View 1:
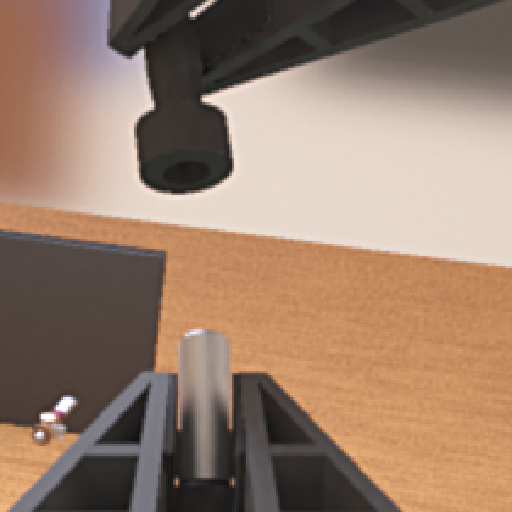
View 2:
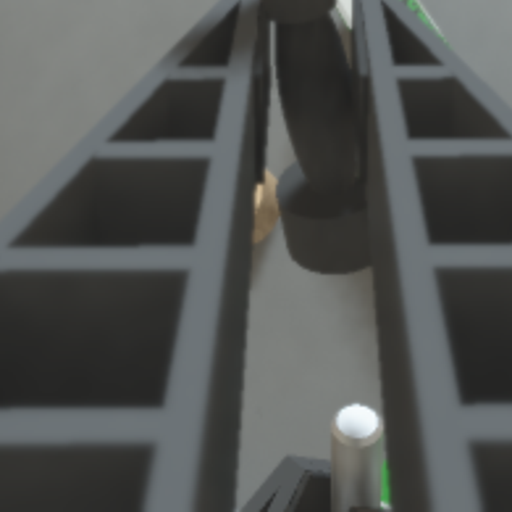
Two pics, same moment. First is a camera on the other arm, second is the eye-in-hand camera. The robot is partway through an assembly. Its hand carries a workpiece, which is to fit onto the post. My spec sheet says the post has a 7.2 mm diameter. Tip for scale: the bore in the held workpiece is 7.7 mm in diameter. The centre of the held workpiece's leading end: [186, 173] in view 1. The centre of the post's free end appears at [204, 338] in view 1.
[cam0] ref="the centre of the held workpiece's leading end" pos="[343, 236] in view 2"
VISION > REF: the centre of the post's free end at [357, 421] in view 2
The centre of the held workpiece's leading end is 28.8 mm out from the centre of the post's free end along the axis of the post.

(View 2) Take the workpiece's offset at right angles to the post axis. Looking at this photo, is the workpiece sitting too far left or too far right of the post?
It's sitting too far left.
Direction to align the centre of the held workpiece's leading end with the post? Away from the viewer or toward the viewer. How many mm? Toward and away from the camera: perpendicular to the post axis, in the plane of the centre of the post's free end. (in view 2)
toward, 1.9 mm
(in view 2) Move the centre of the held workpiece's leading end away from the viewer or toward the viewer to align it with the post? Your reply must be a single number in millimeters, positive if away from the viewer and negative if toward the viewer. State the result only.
-1.9
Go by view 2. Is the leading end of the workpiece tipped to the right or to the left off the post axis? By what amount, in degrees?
right, 9°
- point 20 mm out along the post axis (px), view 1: [204, 219]
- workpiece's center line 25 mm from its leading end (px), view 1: [170, 42]
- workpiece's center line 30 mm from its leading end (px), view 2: [305, 33]
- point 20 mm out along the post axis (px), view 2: [358, 302]
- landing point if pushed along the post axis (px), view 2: [342, 409]
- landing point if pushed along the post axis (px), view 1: [185, 338]
